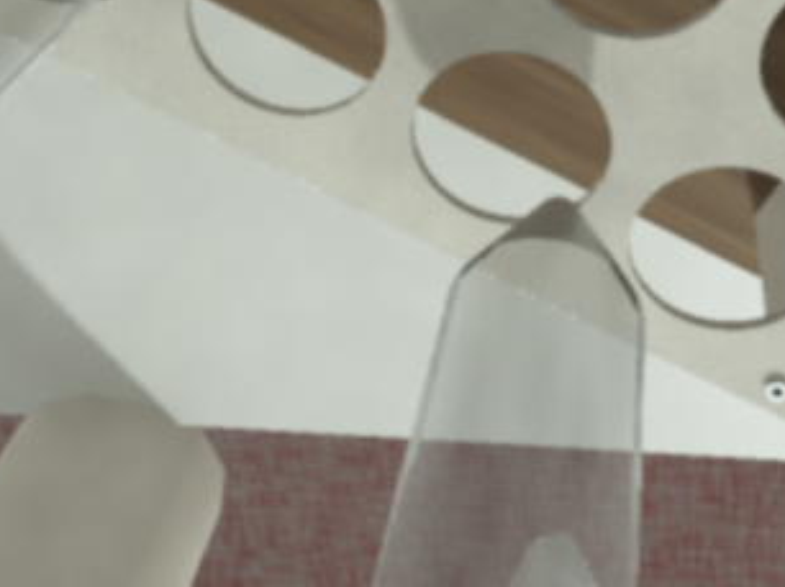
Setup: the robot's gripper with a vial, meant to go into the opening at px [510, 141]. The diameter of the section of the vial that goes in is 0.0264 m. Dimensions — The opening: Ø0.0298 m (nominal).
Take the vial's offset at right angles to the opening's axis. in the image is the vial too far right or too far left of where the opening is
too far right

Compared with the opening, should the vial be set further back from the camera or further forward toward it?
Further forward
